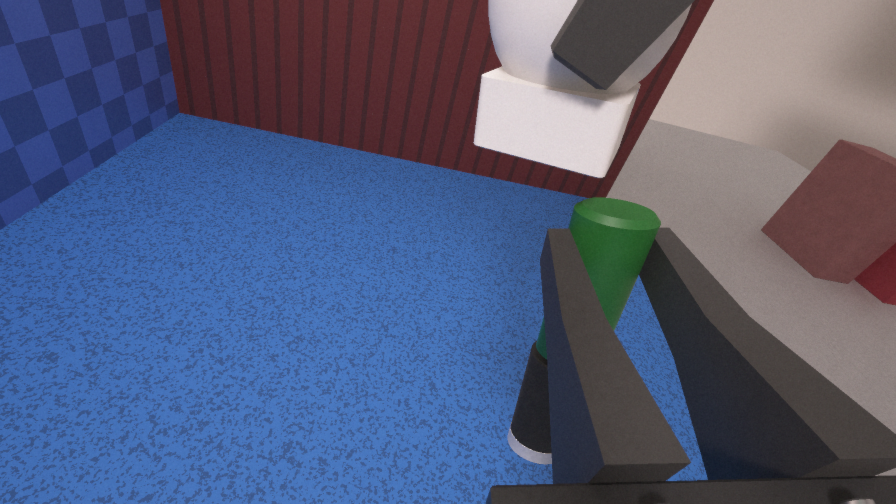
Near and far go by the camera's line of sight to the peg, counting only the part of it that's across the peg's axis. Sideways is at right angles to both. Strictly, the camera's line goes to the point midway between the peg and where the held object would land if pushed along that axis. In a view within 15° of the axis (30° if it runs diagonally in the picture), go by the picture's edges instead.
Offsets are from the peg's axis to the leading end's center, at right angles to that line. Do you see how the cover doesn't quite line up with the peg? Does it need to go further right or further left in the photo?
It needs to go further right.
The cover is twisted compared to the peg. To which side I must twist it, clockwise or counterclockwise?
Counterclockwise
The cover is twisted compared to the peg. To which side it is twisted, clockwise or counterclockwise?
Clockwise
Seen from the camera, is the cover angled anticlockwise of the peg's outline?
No
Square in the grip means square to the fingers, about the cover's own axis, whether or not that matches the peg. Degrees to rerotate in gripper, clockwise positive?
-19.9°
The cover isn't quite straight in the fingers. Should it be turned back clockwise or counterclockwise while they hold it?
It should be turned back counterclockwise, 19.9 degrees.
